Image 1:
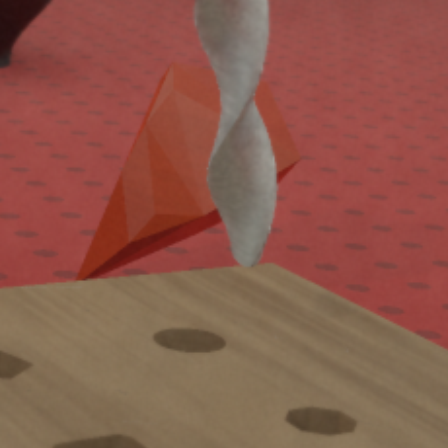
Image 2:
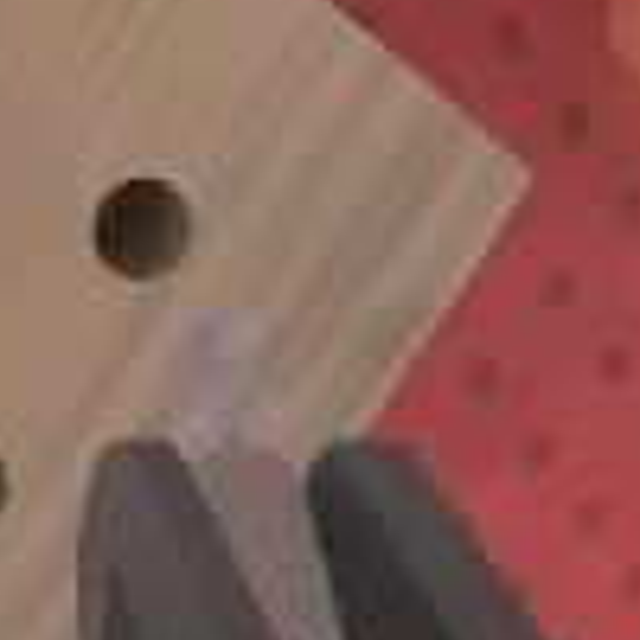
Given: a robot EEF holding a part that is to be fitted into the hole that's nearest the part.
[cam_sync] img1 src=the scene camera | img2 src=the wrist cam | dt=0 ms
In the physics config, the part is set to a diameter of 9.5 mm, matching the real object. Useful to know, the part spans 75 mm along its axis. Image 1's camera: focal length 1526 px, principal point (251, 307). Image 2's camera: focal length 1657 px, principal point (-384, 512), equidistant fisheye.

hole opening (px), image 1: (189, 340)
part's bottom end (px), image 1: (246, 248)
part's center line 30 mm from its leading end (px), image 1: (233, 52)
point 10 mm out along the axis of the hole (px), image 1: (195, 273)
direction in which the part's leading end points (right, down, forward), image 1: [0.05, 0.82, 0.58]
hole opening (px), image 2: (143, 229)
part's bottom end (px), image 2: (212, 336)
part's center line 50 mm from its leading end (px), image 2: (246, 554)
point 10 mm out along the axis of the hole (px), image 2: (179, 255)
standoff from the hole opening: 14.5 mm
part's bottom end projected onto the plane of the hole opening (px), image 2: (157, 292)
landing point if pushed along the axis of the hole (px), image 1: (236, 346)
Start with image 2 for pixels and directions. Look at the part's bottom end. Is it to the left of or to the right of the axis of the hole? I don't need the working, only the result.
right
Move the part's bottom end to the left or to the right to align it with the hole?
left
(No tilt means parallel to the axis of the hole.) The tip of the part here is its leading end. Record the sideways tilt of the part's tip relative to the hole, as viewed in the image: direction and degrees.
Right, 20°
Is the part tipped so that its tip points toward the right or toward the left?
Its tip points toward the right.
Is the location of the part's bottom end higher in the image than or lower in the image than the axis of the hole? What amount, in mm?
lower, 6.4 mm
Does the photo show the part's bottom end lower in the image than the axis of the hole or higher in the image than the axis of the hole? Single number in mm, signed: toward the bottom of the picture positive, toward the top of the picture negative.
6.4
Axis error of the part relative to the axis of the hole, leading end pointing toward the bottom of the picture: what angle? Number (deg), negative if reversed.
0
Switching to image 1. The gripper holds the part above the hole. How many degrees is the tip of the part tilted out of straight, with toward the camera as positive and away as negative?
-18°
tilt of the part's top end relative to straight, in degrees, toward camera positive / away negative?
+18°
